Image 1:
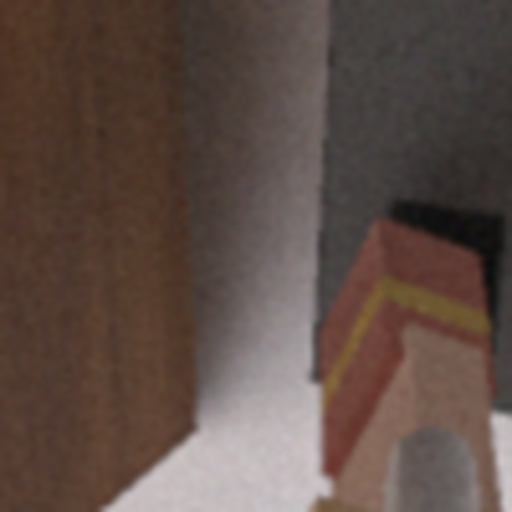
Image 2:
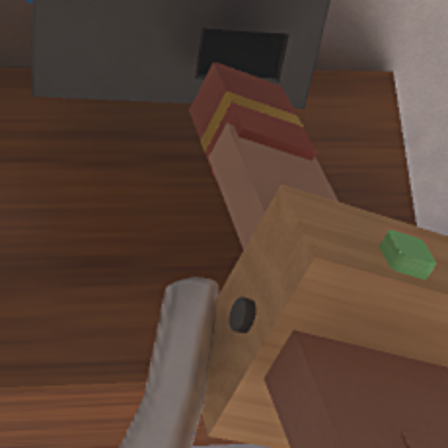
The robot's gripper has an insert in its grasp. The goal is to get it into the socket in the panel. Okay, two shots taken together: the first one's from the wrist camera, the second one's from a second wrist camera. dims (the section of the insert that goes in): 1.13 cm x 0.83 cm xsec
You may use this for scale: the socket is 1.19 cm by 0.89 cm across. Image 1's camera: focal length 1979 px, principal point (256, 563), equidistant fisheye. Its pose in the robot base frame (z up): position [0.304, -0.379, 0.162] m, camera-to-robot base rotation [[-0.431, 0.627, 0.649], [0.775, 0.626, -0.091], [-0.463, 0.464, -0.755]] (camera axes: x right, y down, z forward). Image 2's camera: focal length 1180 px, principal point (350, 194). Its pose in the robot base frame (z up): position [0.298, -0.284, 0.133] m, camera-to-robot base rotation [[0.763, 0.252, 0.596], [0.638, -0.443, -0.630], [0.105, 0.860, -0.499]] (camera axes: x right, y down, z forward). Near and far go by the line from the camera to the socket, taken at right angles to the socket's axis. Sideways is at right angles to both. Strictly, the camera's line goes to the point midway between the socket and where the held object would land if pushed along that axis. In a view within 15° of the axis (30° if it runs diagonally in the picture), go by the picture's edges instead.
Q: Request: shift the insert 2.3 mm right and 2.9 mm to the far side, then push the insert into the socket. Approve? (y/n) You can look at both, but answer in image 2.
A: No. That move goes the wrong way. Tilt the insert's tail end 9.0° left and 13.2° to the far side, pivoting on its leading end. Roll it 21.0° counterclockwise, as seen from its tail end. Shift the insert 2.3 mm right and 2.9 mm to the near side. Then slide it straight in.

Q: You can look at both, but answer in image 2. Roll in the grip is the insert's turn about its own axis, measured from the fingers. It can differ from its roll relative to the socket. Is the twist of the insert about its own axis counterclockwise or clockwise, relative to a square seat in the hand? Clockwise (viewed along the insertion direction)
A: Clockwise
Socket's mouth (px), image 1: (441, 279)
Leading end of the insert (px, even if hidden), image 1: (395, 265)
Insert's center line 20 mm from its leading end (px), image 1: (405, 406)
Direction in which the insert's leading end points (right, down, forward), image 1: [0.02, -0.62, 0.78]
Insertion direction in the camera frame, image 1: [0.28, -0.51, 0.81]
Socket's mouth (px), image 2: (241, 56)
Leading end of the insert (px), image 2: (229, 83)
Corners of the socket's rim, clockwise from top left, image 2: (205, 31), (285, 36), (276, 80), (198, 76)
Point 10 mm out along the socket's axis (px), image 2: (247, 103)
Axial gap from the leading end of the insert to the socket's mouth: 2.3 mm
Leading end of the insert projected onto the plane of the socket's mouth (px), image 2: (227, 73)
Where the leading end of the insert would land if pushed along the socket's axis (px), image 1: (401, 254)

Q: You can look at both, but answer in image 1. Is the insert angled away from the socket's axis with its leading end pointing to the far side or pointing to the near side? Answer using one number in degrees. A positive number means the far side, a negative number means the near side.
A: -0.2

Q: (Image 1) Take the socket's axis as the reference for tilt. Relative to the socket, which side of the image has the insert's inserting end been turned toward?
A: Left

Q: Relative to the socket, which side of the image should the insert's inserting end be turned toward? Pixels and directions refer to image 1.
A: Right
